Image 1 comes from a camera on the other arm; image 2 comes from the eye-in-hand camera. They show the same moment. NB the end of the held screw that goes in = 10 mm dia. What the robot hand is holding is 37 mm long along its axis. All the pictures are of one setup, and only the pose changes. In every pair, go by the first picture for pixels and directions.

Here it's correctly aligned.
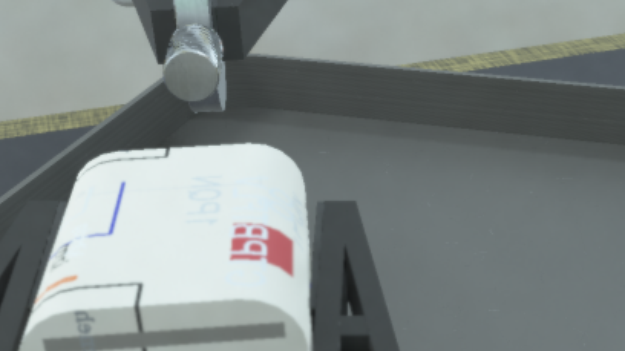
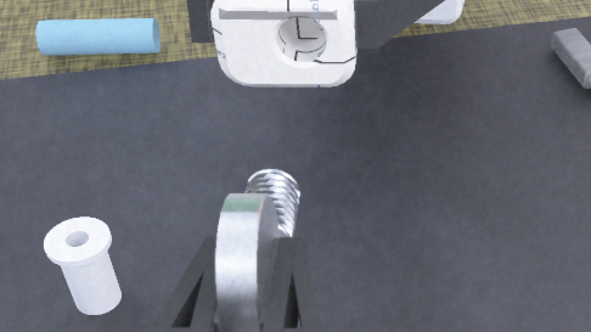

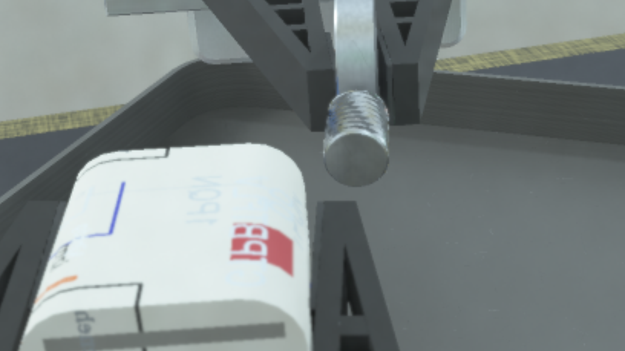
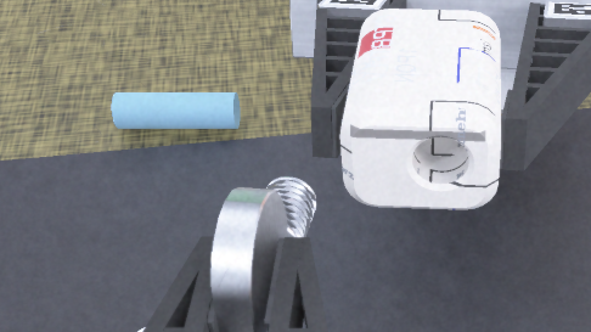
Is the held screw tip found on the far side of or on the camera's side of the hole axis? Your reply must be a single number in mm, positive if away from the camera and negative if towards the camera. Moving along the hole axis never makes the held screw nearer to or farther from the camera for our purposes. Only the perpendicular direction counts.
-3.7
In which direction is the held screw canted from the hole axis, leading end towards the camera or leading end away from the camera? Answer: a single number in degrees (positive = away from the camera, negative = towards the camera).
+4.1
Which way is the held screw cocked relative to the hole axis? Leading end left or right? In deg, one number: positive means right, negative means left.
-3.5
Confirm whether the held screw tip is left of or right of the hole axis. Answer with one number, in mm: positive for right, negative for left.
+26.7
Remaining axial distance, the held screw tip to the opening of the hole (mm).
12.2 mm
